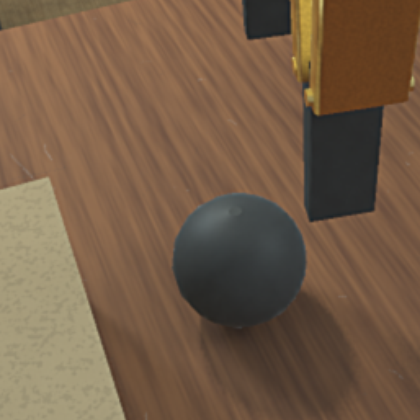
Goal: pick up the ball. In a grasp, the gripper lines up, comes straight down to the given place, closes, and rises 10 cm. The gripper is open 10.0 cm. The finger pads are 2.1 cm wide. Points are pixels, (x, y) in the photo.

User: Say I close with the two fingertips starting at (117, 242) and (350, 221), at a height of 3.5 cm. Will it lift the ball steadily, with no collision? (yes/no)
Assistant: yes
